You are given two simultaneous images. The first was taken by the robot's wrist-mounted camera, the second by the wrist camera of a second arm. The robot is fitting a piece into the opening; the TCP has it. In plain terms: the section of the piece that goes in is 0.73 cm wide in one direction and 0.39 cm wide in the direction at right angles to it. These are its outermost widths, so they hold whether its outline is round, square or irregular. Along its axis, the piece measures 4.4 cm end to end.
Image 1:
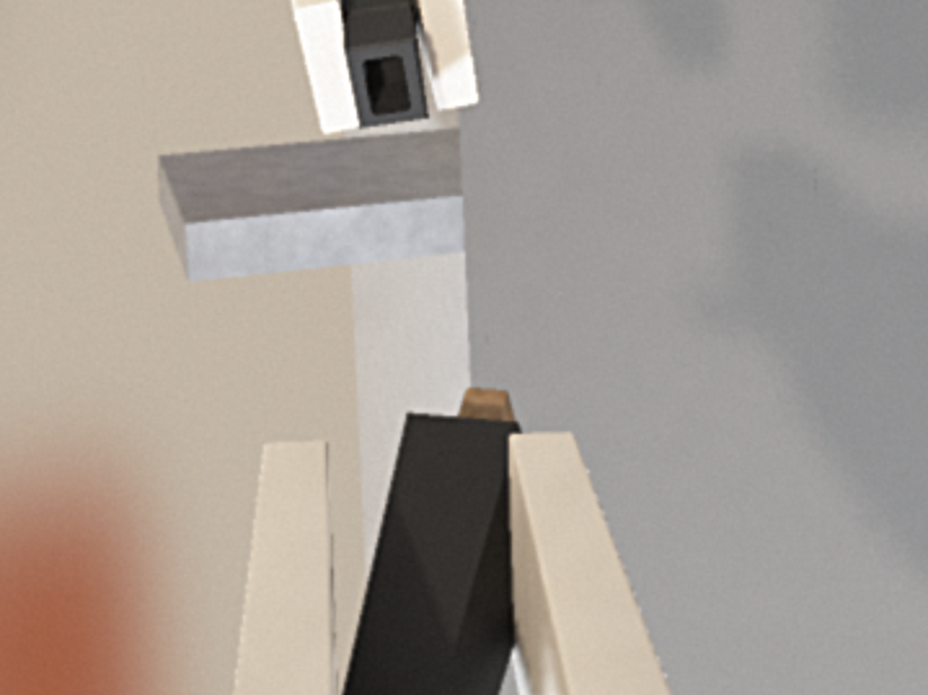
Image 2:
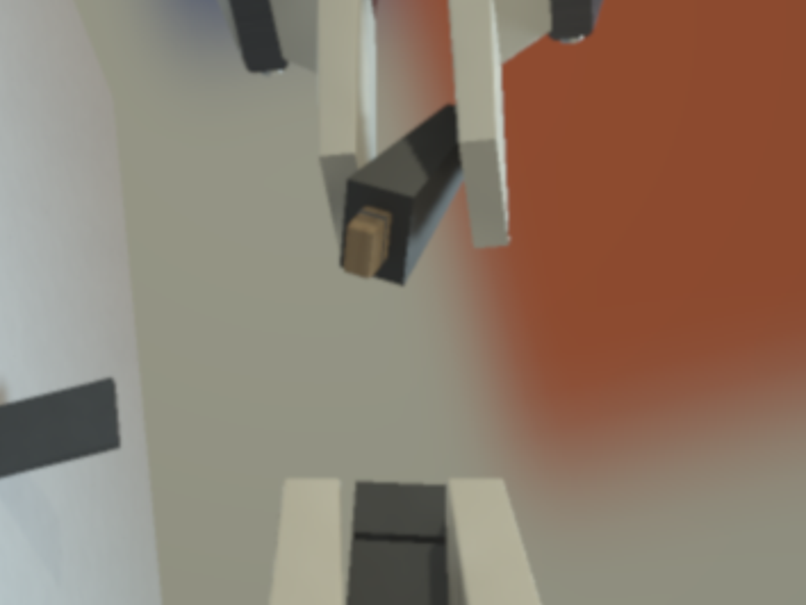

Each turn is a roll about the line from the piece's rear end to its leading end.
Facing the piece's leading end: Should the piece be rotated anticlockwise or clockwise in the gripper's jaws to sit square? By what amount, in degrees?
13.5° anticlockwise
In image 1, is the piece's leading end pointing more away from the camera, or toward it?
Away
